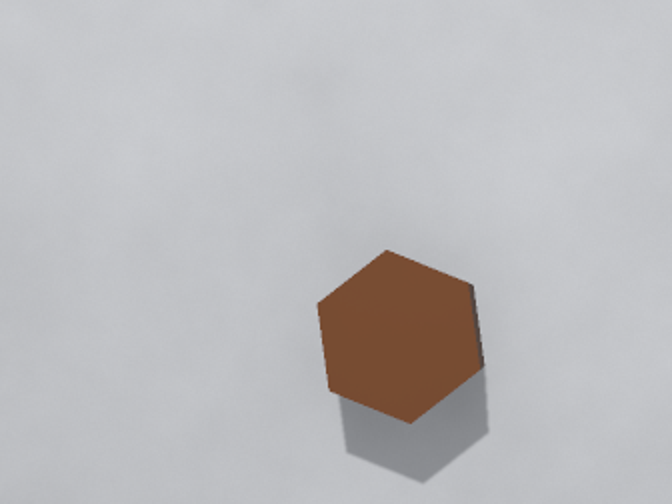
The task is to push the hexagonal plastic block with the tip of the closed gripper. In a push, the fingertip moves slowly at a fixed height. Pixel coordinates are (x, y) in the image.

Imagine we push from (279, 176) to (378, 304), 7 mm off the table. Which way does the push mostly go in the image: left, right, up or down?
down

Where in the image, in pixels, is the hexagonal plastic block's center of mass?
(404, 336)

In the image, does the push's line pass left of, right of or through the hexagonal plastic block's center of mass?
Through it

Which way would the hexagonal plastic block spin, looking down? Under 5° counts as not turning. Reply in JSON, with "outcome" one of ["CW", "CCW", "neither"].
{"outcome": "neither"}
